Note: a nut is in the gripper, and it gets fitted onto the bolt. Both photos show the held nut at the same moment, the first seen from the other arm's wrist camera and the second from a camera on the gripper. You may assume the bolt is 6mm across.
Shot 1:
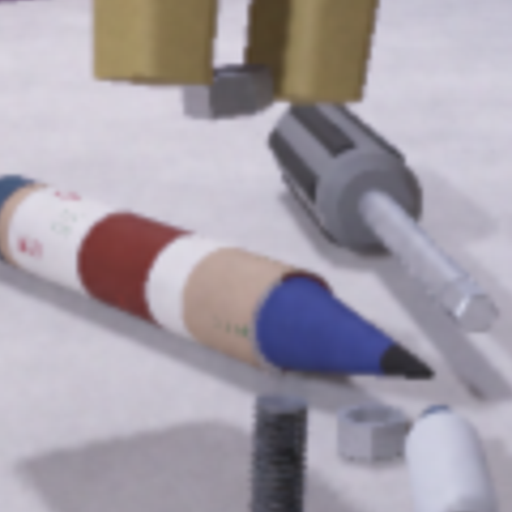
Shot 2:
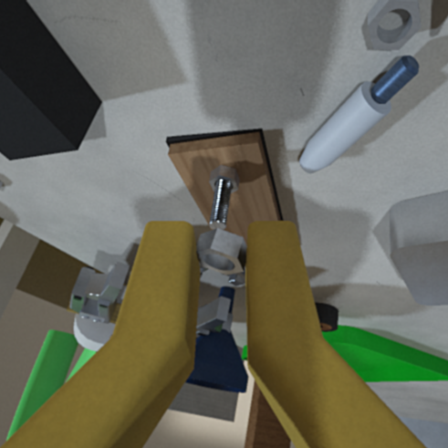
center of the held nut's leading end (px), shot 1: (229, 112)
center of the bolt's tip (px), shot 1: (281, 401)
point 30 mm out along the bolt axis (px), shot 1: (294, 112)
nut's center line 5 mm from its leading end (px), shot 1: (225, 71)
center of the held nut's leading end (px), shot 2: (225, 242)
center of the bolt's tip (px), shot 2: (217, 226)
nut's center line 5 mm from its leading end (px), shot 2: (219, 262)
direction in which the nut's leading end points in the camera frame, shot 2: [0.26, -0.87, 0.42]
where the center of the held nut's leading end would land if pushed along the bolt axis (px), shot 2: (238, 152)
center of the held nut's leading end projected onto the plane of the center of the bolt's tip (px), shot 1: (221, 321)

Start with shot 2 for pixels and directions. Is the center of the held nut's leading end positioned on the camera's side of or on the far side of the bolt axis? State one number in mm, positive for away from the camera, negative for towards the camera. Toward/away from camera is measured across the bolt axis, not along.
-35

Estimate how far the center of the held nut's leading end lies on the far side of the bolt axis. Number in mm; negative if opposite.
-35

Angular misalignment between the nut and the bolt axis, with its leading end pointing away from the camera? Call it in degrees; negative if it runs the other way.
-1

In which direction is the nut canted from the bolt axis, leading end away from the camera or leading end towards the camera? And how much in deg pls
1 degree towards

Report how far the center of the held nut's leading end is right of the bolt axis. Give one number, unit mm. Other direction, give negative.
3

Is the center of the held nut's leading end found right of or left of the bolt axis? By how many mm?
3 mm right

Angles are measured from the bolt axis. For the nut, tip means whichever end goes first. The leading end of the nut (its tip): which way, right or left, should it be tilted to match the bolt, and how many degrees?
Left, 9°

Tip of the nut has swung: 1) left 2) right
2
